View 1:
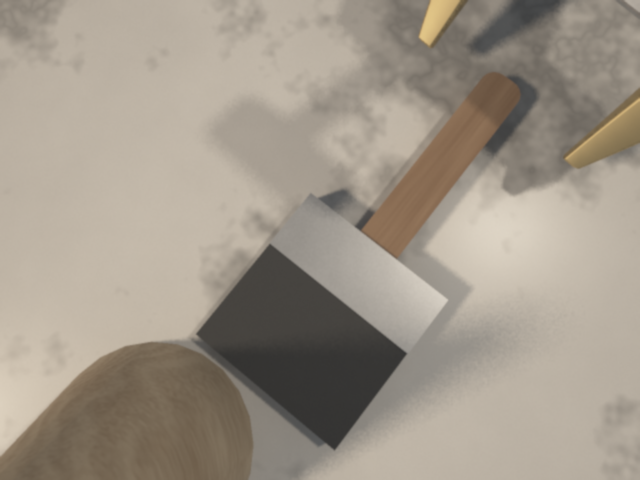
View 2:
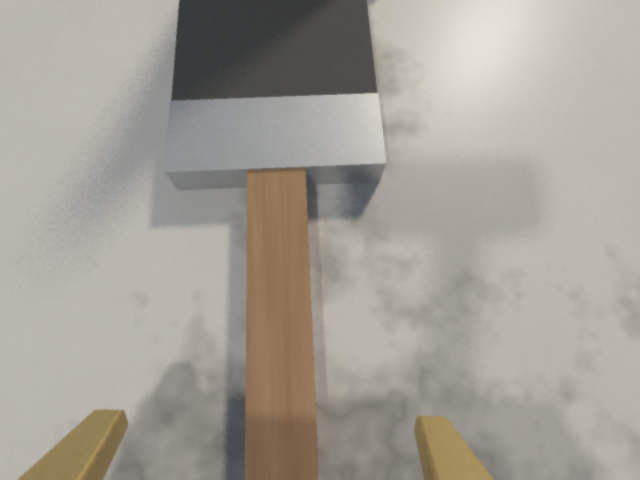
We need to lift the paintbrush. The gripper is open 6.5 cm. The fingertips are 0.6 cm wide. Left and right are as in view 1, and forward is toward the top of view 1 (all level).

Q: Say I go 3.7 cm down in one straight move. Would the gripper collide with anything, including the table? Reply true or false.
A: true
